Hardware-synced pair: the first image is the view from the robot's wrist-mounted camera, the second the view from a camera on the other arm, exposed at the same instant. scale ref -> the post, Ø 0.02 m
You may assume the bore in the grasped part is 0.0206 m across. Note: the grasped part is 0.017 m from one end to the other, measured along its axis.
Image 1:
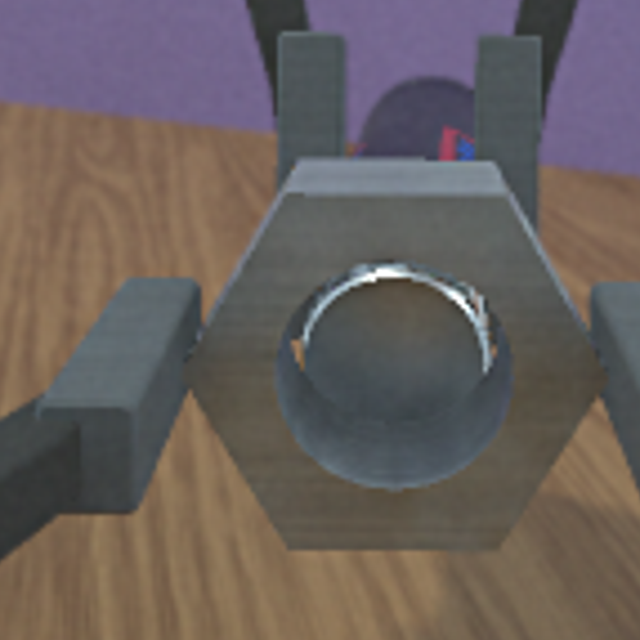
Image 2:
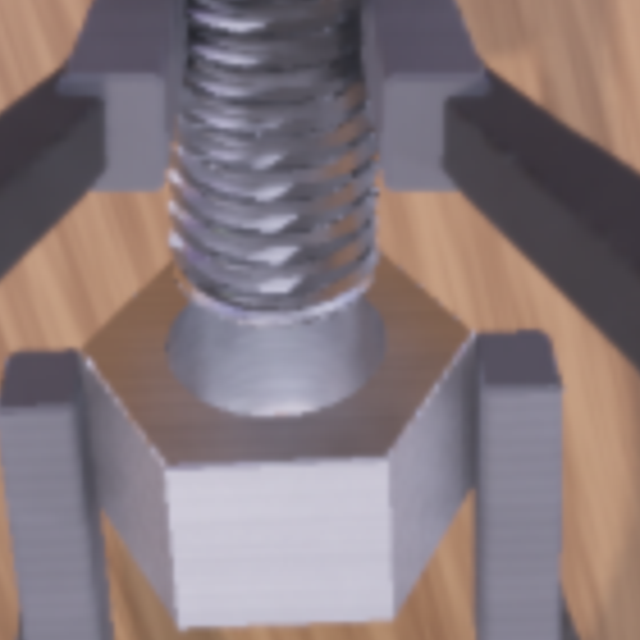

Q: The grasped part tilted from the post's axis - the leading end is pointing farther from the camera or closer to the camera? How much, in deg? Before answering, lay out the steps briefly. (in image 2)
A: Leading end at (276, 339)
10 mm back along its center line: (281, 427)
If it were straight, that would be at (276, 428)
The difference has a component of 0.2 px farther from the camera
At about 7.34 px/mm, that's 0.2 / 7.34 = 0.0 mm
Its rear end leans asin(0.0 / 10) = 0° that way
Final answer: 0°
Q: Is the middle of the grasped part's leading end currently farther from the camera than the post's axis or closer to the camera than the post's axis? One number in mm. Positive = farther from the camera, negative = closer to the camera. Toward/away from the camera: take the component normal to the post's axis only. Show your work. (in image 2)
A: Image 2: leading end at (276, 339), post at (273, 267)
Image 1: leading end at (394, 321), post at (394, 364)
Let g be the gap along the axis, d the offset away from image 2's camera, and s the offset to the right in image 2
s ≈ 0.2 mm
In image 2 it looks 6.4 mm out along the axis: 0.82 g - 0.57 d = 6.4
In image 1 it looks -4.1 mm out along the axis: 0.31 g + 0.94 d - 0.14 s = -4.1
Solving: g = 3.9 mm, d = -5.6 mm
Final answer: -5.6
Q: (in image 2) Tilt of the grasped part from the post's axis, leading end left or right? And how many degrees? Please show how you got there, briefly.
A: Leading end at (276, 339)
10 mm back along its center line: (281, 427)
If it were straight, that would be at (276, 428)
The difference has a component of 5.1 px right
At about 10.56 px/mm, that's 5.1 / 10.56 = 0.5 mm
Its rear end leans asin(0.5 / 10) = 3° that way, so its leading end points left
Final answer: 3° left
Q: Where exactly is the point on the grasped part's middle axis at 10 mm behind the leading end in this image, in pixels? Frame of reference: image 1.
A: (394, 352)
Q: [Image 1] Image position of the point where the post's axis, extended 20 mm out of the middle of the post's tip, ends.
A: (382, 434)
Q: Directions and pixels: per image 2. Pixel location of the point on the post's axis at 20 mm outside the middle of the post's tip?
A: (273, 439)
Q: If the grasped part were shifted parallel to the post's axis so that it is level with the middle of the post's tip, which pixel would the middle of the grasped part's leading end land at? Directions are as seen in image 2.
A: (276, 303)
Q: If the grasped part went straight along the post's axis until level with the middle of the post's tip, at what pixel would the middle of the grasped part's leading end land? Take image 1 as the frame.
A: (396, 310)
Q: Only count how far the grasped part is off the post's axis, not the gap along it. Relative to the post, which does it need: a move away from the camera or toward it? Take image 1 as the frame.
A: away
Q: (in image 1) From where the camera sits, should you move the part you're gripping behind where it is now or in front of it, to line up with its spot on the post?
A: Behind
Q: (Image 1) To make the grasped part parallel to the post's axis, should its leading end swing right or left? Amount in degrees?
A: 3° right
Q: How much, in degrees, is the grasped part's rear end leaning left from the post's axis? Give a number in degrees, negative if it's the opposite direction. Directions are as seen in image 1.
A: -3
